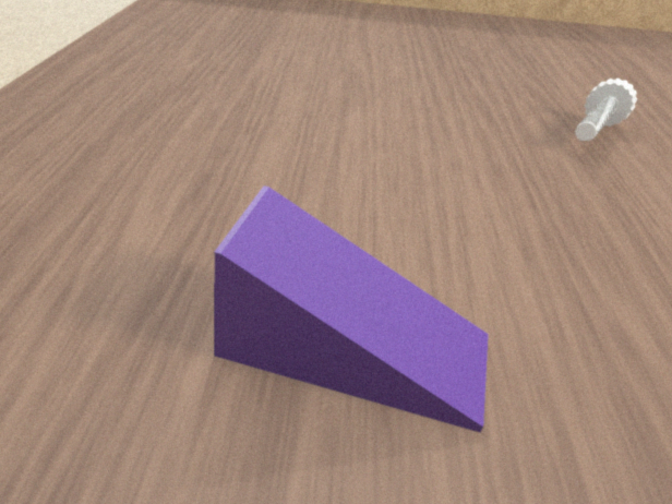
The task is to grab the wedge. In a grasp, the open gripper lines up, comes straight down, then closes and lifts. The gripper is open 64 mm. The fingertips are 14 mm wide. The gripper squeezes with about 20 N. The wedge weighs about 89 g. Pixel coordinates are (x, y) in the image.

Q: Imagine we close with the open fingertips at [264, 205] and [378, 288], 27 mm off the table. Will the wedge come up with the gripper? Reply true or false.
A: false
